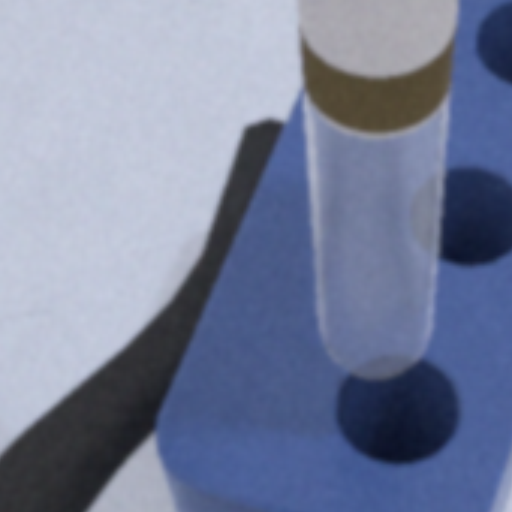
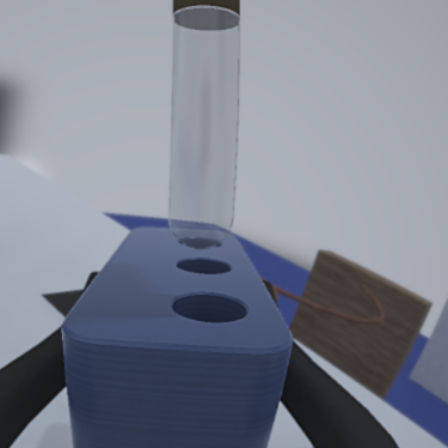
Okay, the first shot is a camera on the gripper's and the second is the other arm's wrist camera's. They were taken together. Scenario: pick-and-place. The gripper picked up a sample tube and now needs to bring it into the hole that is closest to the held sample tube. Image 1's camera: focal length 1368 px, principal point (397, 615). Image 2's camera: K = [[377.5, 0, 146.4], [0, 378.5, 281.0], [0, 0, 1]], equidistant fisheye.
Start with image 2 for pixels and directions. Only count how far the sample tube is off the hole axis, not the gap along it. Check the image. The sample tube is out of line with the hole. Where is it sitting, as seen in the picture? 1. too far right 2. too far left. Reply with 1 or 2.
2

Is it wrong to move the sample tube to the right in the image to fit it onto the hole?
No

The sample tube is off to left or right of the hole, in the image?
Left
